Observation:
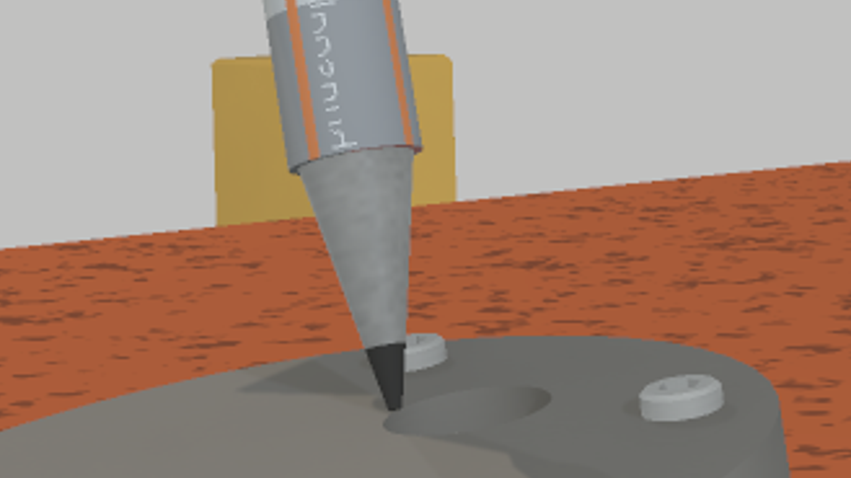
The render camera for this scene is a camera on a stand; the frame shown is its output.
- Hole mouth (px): [467, 410]
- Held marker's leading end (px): [395, 409]
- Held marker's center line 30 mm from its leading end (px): [340, 64]
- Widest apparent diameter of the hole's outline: 170 px
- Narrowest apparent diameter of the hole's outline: 41 px
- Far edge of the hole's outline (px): [463, 390]
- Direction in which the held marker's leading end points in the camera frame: [0.18, 0.95, -0.25]
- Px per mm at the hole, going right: 12.0
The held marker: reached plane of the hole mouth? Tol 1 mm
Yes
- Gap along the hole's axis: 0 mm
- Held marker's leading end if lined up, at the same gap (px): [466, 406]
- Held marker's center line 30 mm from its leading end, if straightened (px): [341, 60]
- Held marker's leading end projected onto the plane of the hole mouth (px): [395, 413]
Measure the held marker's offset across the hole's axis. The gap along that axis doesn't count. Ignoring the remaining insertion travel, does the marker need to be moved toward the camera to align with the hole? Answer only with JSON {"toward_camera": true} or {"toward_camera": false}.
{"toward_camera": true}
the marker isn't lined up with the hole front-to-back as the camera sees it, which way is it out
back, away from the camera
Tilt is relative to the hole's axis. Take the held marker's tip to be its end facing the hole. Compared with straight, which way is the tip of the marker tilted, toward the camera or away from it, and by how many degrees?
Toward the camera, 17°
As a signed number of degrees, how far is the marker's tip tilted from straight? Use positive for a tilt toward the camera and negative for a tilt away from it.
+17°
